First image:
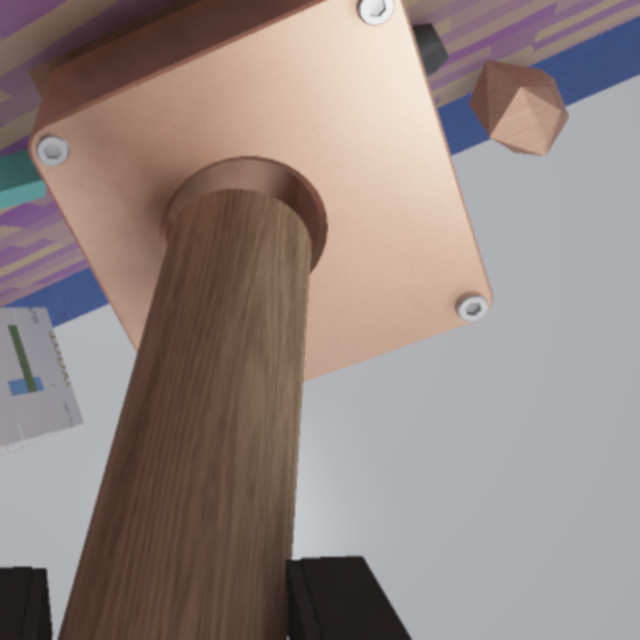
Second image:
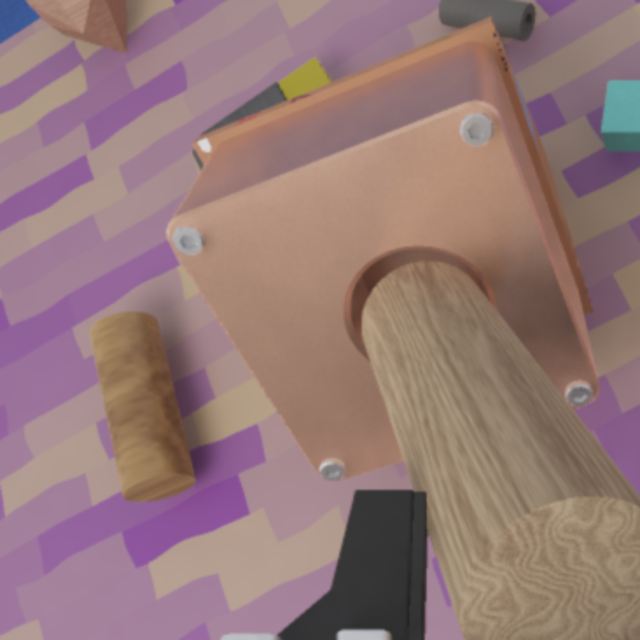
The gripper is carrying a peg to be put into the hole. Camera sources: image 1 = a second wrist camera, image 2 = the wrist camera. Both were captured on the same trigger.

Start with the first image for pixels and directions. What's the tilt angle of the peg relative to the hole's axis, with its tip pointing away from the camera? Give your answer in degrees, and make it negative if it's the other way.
-8

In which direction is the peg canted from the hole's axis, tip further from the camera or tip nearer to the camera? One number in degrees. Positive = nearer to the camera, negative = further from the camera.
8

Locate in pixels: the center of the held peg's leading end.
(239, 247)

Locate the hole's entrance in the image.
(243, 235)

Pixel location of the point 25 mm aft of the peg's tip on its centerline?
(225, 327)

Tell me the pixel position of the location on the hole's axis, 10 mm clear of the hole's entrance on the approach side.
(248, 256)

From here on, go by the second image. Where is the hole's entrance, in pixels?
(420, 315)

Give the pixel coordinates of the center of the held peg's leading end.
(425, 323)

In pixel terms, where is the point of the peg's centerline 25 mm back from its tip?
(447, 364)

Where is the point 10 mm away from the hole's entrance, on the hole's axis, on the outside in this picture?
(418, 338)

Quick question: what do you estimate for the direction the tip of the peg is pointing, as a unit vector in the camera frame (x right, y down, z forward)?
[-0.21, -0.41, 0.89]

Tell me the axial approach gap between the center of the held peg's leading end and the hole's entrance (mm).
4

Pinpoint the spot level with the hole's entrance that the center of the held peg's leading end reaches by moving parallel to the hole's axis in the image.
(425, 313)

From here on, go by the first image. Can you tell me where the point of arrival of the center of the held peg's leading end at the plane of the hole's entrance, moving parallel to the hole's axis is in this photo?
(237, 237)
